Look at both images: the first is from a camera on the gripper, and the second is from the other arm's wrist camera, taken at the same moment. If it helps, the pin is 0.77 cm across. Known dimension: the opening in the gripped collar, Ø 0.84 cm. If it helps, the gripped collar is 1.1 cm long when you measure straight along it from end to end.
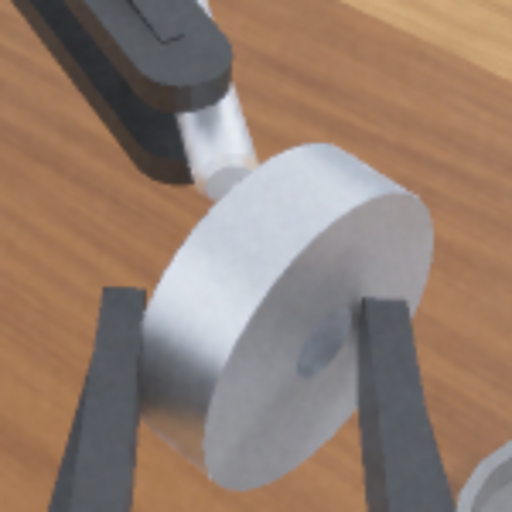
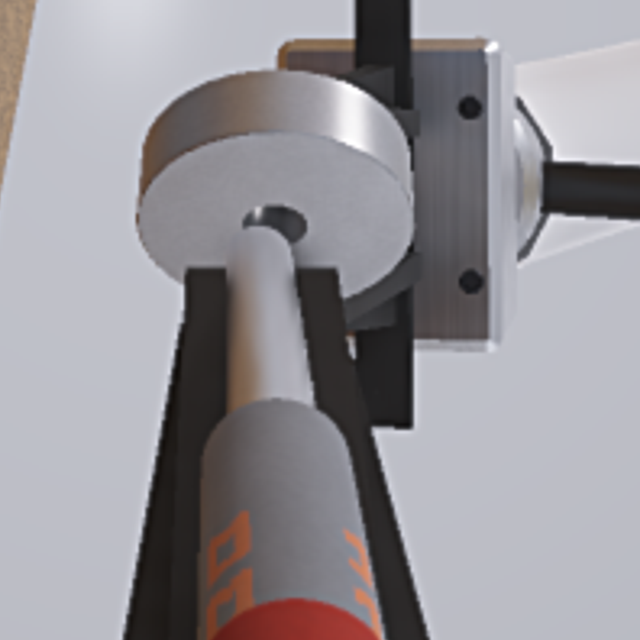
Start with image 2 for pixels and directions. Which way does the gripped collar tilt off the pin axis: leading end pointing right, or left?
Left

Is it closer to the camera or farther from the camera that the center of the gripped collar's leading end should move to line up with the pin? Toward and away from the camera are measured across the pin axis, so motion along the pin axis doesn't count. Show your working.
Image 2: leading end at (274, 226), pin at (257, 255)
Image 1: leading end at (249, 289), pin at (229, 183)
Let g be the gap along the axis, d the offset away from image 2's camera, and s the offset to the right in image 2
s ≈ 2.4 mm
In image 2 it looks 3.5 mm out along the axis: 0.3 g - 0.96 d + 0.02 s = 3.5
In image 1 it looks 11.3 mm out along the axis: 0.73 g - 0.24 d - 0.64 s = 11.3
Solving: g = 18.3 mm, d = 2.1 mm
So: Closer

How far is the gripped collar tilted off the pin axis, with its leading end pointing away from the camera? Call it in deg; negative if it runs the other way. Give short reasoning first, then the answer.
Leading end at (274, 226)
10 mm back along its center line: (275, 167)
If it were straight, that would be at (272, 205)
The difference has a component of 40.9 px closer to the camera
At about 7.34 px/mm, that's 40.9 / 7.34 = 5.6 mm
Its tail end leans asin(5.6 / 10) = 34° that way, so its leading end points farther from the camera
So: 34

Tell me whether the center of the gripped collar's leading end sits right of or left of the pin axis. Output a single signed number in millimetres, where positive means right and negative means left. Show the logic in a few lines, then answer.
Leading end at (274, 226), pin at (257, 255)
Gap along the axis ≈ 18.4 mm
Pushed straight on, it lands at (280, 271)
Its miss has a component of 21.0 px right
Scale that way ≈ 8.64 px/mm
Offset = 21.0 / 8.64 = 2.4 mm
So: 2.4
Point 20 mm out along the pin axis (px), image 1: (268, 315)
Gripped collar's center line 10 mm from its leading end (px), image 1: (320, 340)
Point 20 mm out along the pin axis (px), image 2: (253, 209)
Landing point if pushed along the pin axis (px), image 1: (214, 168)

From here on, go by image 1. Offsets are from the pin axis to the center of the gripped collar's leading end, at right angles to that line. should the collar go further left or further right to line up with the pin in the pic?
further right

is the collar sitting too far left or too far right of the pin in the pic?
too far left

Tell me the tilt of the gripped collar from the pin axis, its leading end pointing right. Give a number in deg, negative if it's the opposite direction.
-34

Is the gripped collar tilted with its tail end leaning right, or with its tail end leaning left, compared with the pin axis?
Right
